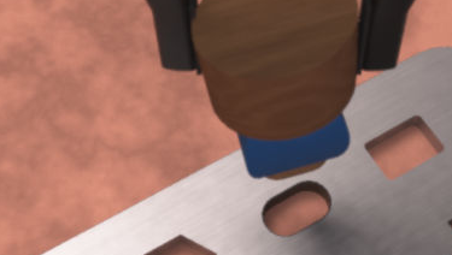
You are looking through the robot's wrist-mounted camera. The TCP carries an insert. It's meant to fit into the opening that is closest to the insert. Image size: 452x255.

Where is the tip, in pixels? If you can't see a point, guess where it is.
(291, 156)
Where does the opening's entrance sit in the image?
(296, 208)
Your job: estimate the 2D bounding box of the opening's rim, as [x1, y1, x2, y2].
[263, 181, 330, 235]
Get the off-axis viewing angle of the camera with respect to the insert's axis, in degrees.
24 deg
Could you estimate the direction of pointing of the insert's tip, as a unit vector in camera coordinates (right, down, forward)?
[0.07, 0.48, 0.87]
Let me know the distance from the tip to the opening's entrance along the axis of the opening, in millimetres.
21.8 mm
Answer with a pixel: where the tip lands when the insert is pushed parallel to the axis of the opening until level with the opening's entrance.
(288, 197)
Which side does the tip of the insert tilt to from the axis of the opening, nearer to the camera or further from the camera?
Further
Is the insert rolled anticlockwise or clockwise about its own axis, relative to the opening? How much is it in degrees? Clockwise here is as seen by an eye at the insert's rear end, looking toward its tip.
Clockwise, 17 deg
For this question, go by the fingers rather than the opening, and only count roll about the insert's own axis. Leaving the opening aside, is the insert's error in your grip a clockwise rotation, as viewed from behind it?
No
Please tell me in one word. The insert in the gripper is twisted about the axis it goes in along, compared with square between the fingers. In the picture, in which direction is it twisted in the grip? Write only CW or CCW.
CCW
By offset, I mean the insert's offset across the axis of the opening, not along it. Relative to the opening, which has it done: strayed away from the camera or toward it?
away
